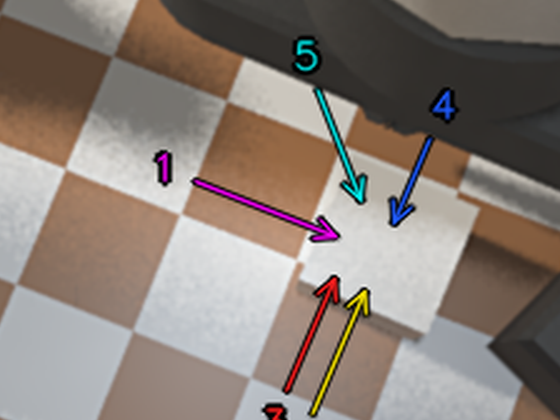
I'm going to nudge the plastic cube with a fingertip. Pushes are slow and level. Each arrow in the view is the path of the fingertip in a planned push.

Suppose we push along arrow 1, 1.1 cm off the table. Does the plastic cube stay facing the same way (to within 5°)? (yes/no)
yes
